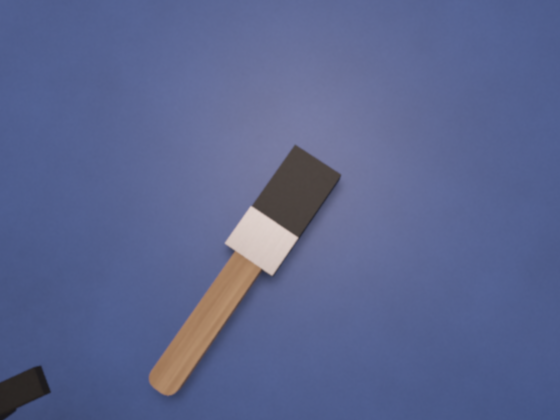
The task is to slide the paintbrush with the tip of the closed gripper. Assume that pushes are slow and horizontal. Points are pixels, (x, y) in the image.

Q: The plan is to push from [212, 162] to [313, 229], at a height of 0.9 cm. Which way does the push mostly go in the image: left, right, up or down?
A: right

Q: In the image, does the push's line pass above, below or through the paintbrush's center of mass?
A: Above it

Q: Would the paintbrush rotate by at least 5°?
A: Yes.
